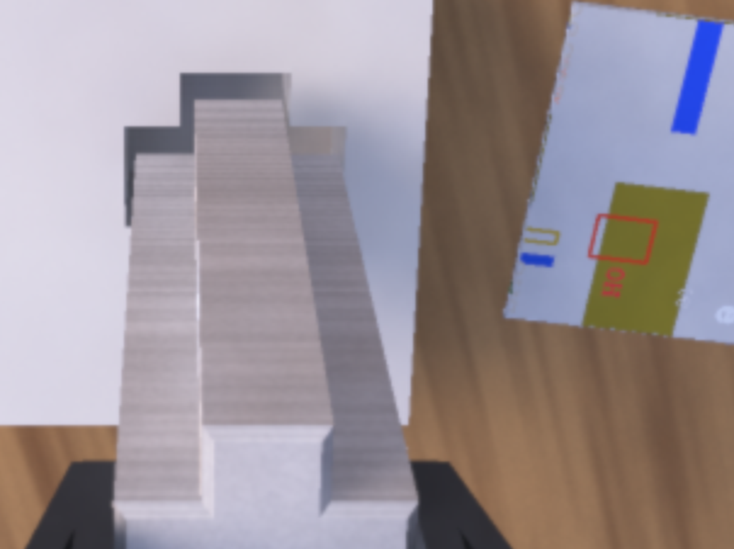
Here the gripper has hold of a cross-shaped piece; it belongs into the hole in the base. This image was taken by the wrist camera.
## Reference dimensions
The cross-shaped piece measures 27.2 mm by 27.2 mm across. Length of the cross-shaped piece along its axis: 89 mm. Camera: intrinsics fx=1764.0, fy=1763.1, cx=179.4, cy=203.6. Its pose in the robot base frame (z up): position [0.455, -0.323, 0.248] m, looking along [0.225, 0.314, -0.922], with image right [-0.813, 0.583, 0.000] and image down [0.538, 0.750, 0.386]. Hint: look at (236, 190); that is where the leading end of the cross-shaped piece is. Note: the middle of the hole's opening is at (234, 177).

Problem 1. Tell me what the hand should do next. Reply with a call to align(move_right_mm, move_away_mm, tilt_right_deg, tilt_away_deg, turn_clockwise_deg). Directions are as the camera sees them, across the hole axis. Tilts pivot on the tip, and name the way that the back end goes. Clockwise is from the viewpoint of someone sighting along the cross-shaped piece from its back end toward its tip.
align(-0.1, 1.4, 0, 0, 0)

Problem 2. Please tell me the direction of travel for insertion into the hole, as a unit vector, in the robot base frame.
[0.00, 0.00, -1.00]

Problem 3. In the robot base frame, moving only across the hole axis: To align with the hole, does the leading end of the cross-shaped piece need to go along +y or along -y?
+y

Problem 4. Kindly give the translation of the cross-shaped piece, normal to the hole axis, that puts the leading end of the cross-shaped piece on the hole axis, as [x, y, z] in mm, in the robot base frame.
[0.8, 1.1, 0.0]

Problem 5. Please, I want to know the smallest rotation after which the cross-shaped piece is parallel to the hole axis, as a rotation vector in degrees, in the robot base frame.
[0, 0, 0]

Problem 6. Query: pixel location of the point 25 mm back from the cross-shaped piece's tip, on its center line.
(242, 267)

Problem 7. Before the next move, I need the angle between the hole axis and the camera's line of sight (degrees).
22

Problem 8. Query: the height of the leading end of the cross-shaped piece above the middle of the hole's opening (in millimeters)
8.4

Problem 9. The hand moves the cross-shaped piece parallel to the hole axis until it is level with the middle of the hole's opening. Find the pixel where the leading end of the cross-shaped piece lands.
(234, 168)
